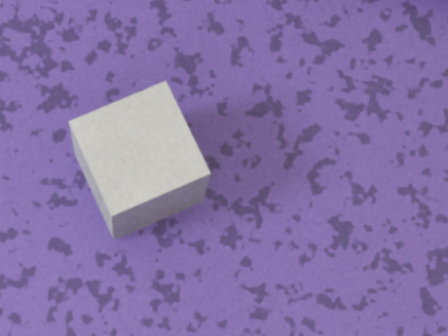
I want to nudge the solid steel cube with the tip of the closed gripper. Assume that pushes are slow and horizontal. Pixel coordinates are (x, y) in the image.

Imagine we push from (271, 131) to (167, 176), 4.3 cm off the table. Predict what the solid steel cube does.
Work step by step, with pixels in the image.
In the image, it goes mostly left.
The center of mass is at (138, 163). Projected to the push's height, it's at (139, 152).
The push's line passes below the center of mass.
Pushing left, below the center of mass, turns it clockwise.
Answer: It slides, and turns clockwise by about 30° (seen from above).
